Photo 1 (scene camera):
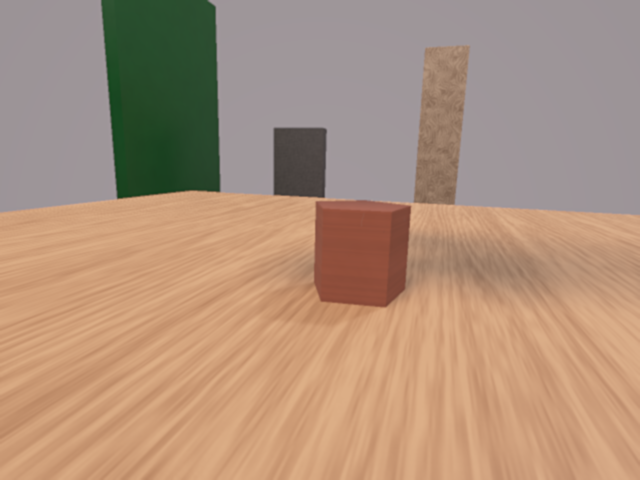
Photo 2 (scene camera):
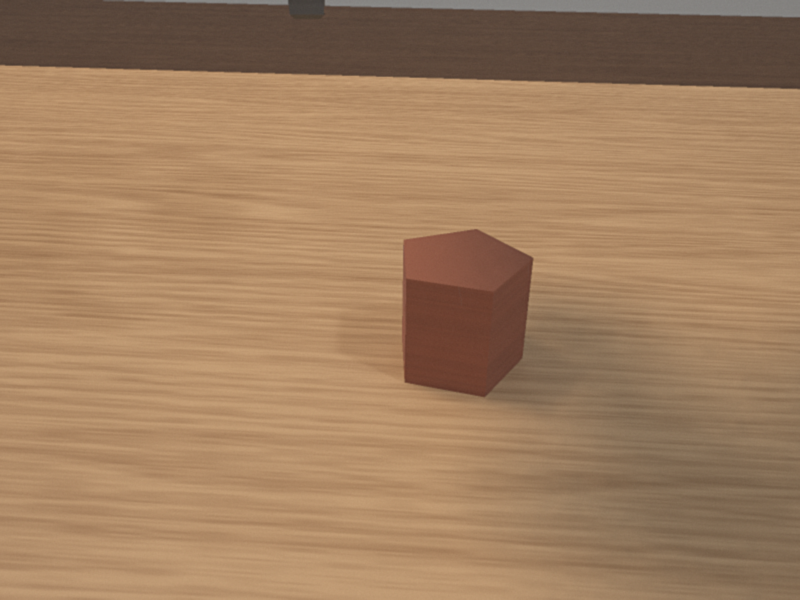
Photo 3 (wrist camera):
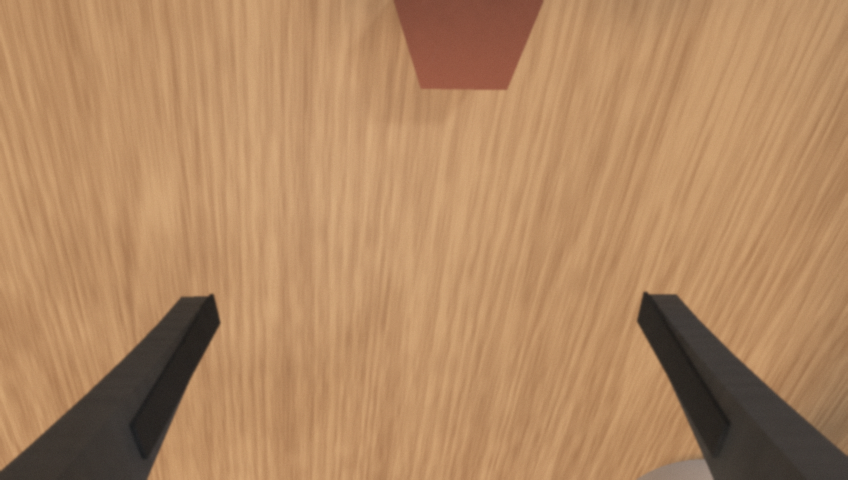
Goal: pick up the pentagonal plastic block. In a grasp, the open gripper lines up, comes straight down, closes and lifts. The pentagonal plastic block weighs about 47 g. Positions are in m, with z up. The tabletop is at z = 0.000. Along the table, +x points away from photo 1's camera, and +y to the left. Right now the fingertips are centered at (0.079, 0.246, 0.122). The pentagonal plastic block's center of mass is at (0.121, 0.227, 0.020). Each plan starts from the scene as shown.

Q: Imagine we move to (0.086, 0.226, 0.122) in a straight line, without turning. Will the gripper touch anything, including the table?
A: No

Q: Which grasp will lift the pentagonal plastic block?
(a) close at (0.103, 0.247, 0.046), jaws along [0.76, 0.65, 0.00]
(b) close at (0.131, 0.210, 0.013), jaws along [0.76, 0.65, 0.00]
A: (b)

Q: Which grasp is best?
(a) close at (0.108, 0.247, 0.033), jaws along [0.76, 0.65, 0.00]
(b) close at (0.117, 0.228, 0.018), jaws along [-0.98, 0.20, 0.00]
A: (b)

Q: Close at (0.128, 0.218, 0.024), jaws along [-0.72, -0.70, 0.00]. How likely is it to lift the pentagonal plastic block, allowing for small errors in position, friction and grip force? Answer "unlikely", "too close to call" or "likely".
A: likely

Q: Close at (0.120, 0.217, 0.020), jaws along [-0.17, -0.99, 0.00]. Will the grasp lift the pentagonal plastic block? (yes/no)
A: yes

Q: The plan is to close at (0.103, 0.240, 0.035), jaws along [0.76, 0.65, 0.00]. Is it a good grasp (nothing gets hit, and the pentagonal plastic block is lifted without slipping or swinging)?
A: No.

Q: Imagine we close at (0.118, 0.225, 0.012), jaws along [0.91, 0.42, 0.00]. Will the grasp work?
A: Yes

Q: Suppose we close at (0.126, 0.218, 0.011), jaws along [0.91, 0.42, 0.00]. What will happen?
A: It's held firmly, and lifts cleanly.
